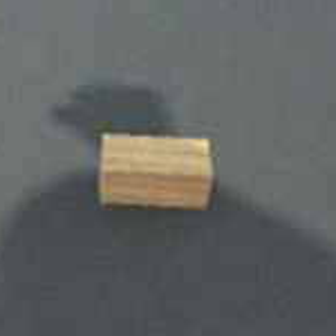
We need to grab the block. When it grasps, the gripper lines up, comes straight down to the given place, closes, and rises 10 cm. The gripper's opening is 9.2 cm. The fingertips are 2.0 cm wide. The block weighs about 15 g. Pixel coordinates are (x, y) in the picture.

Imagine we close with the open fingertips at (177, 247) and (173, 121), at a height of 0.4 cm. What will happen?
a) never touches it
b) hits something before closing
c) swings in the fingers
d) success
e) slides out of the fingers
d
